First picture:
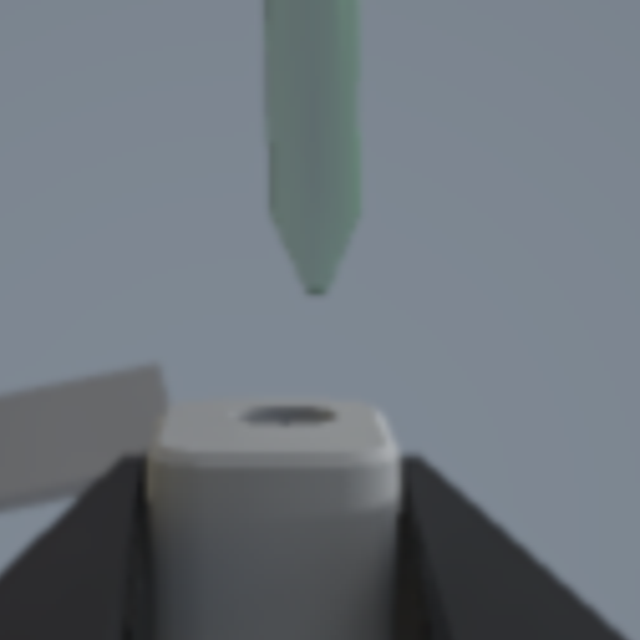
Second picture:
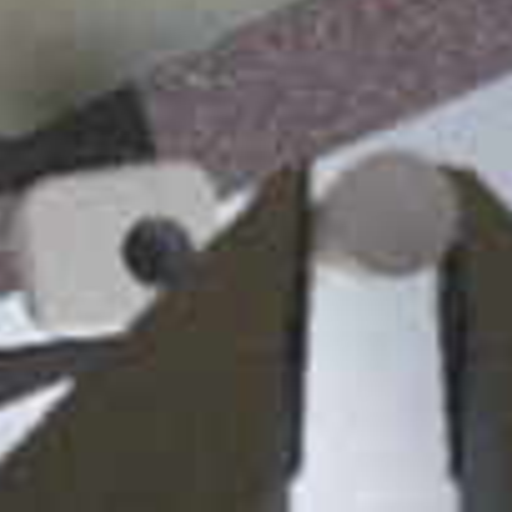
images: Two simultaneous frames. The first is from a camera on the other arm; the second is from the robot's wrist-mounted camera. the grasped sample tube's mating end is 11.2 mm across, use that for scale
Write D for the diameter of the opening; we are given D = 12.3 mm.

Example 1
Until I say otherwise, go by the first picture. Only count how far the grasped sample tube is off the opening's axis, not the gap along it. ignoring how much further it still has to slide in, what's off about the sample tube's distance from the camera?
it's too far

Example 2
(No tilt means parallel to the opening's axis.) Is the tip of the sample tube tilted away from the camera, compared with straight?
Yes

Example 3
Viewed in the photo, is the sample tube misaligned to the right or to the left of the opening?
Right

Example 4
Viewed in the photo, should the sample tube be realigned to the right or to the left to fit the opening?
Left

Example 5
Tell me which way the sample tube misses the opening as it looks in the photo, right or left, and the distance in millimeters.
Right, 3.8 millimeters
